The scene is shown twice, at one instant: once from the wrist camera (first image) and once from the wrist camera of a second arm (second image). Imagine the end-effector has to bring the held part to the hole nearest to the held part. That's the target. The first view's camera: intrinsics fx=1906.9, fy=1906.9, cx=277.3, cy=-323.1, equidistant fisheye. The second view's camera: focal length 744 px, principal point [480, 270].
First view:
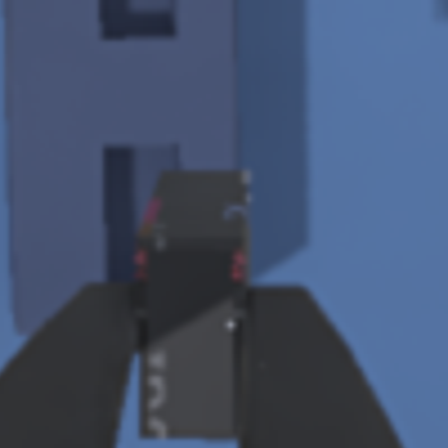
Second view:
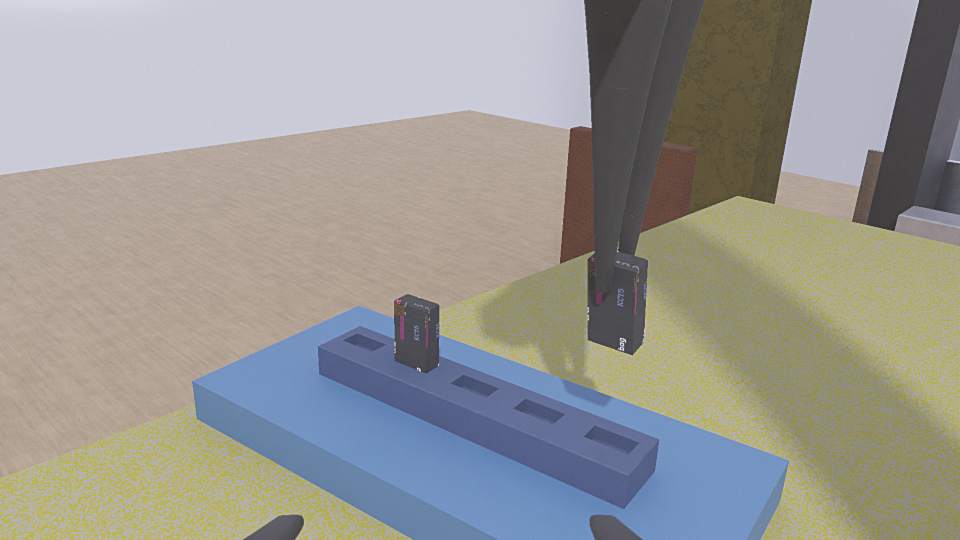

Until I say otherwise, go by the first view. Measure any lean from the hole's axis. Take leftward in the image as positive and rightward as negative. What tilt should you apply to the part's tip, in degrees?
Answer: 11°
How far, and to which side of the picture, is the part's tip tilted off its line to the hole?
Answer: 11° to the right
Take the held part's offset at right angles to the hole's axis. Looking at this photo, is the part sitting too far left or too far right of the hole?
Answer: It's sitting too far right.
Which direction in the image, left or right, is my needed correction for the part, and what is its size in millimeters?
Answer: Left, 2.1 mm
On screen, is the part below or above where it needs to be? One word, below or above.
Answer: above
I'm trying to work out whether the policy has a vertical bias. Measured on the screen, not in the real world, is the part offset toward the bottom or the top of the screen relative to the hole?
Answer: Top
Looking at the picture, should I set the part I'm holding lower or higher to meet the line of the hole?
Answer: lower
